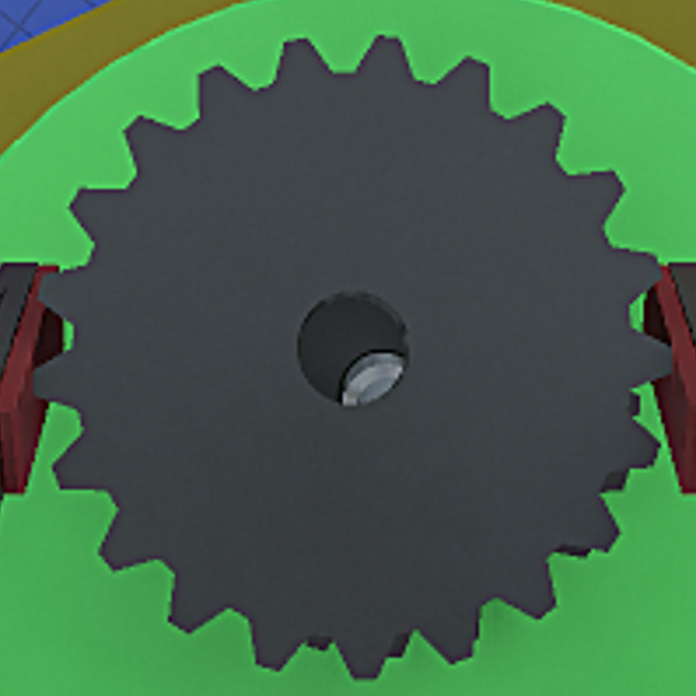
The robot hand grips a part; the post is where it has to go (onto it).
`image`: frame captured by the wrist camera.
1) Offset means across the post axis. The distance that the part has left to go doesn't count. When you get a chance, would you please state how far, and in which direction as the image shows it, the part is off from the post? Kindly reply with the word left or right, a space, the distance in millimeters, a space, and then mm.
left 3 mm

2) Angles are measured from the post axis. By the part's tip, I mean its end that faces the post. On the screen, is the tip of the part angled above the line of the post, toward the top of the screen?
No

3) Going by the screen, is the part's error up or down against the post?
The error is up on the screen.

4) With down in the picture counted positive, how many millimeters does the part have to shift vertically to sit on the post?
5 mm
